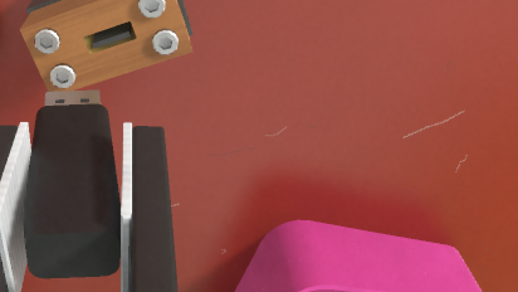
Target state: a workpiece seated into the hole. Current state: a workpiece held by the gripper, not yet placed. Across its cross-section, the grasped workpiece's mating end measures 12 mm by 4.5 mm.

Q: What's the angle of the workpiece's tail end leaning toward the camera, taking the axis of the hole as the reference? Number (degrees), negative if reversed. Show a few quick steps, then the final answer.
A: If it were straight, the workpiece would be seen about 27° from end-on
It's seen about 24° from end-on
Its tail end leans 27 - 24 = 3° toward the camera, so its tip points away from the camera
Answer: 3

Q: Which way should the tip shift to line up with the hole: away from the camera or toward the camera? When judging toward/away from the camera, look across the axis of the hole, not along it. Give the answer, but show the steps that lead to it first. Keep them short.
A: Tip at (72,99), hole at (109,37)
Gap along the axis ≈ 15.6 mm
Pushed straight in, it lands at (80,71)
Its miss has a component of 39.5 px away from the camera
Scale that way ≈ 3.77 px/mm
Offset = 39.5 / 3.77 = 10.5 mm
Answer: toward

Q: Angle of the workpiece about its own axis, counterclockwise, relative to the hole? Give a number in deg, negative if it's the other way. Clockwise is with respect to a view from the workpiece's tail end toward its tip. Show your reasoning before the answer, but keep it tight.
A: Across its tip, its midline runs from (46,100) to (99,98)
Matched to the hole, that would run from (48,109) to (97,90)
So it's rolled about 20° clockwise
Answer: -20

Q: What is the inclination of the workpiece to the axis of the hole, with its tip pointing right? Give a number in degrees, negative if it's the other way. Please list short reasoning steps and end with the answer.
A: Tip at (72,99)
50 mm back along its center line: (73,246)
If it were straight, that would be at (33,255)
The difference has a component of 36.9 px right
At about 7.03 px/mm, that's 36.9 / 7.03 = 5.2 mm
Its tail end leans asin(5.2 / 50) = 6° that way, so its tip points left
Answer: -6

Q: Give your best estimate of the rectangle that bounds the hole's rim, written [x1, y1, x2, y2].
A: [82, 21, 137, 54]

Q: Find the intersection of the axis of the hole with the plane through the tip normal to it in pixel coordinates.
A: (105,62)
